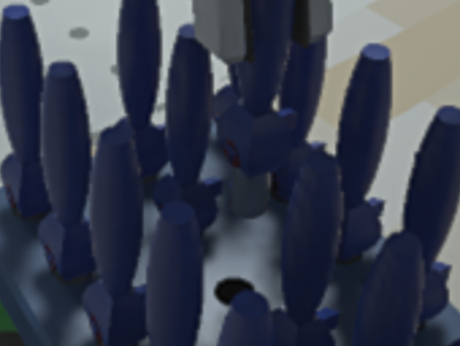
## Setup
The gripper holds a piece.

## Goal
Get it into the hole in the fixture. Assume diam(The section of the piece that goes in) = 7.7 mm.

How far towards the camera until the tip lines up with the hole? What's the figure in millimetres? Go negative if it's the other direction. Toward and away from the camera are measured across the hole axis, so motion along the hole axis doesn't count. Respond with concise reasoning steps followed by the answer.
Tip at (248, 206), hole at (235, 292)
Gap along the axis ≈ 18.2 mm
Pushed straight in, it lands at (242, 270)
Its miss has a component of 22.1 px further from the camera
Scale that way ≈ 3.51 px/mm
Offset = 22.1 / 3.51 = 6.3 mm
Final answer: 6.3
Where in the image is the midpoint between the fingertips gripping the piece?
(263, 44)
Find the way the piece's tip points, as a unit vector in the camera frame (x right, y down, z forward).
[-0.01, 0.76, 0.65]
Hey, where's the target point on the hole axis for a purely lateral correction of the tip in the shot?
(240, 227)
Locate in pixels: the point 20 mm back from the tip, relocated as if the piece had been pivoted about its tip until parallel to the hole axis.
(255, 127)
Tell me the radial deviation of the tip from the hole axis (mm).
6.4
